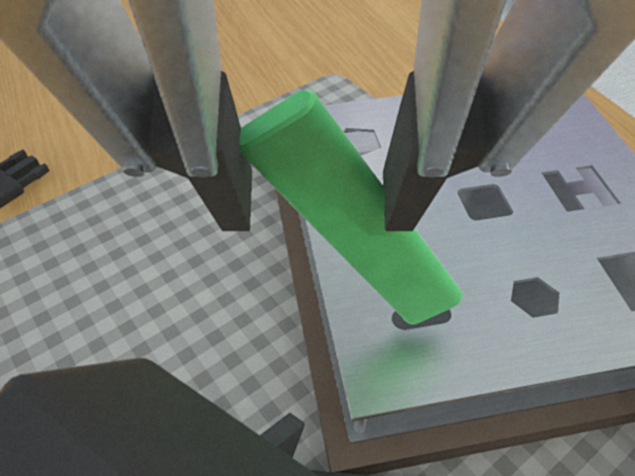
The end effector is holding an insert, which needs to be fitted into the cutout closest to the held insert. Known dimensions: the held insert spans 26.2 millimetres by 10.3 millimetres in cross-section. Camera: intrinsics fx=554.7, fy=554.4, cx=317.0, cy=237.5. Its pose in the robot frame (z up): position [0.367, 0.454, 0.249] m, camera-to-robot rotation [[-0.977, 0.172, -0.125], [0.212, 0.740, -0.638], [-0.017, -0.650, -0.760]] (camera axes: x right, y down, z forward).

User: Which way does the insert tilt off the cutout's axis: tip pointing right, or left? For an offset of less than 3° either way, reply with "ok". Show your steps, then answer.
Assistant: Tip at [433, 305]
50 mm back along its center line: [381, 245]
If it were straight, that would be at [453, 224]
The difference has a component of 65.6 px left
At about 2.93 px/mm, that's 65.6 / 2.93 = 22.4 mm
Its tail end leans asin(22.4 / 50) = 27° that way, so its tip points right
So: Right

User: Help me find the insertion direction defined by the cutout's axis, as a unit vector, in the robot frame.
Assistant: [0.00, 0.00, -1.00]

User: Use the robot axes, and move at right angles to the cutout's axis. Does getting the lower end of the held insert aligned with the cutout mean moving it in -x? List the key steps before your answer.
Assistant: Move right ≈ -3.7 mm, along [-0.86, 0.51, 0.00]
Move away from the camera ≈ 4.4 mm, along [-0.51, -0.86, 0.00]
x: -3.7 × -0.86 + 4.4 × -0.51 = 0.9 mm
So: No

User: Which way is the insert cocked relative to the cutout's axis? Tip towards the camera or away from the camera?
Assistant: Away

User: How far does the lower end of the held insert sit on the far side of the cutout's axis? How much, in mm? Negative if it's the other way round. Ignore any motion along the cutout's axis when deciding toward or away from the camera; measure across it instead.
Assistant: -4.4

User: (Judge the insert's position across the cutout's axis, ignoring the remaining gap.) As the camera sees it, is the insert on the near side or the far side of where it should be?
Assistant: the near side

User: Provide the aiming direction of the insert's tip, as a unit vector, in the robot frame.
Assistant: [-0.50, 0.04, -0.87]

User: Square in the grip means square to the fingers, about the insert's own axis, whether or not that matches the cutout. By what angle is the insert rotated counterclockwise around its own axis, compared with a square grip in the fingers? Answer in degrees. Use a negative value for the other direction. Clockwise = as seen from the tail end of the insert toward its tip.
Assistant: 11

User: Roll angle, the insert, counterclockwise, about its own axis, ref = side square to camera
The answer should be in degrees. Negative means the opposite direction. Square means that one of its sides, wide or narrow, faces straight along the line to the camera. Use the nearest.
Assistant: -17

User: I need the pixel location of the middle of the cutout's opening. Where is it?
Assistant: [421, 316]

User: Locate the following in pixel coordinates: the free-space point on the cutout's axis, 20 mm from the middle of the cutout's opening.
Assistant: [427, 289]

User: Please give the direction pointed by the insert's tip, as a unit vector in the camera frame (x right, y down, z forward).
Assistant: [0.51, 0.51, 0.69]

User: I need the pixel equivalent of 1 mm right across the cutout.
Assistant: 2.3

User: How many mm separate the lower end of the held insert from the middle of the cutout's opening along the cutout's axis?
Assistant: 16.0 mm

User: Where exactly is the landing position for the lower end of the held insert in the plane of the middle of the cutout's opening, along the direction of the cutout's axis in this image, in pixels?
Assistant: [427, 326]
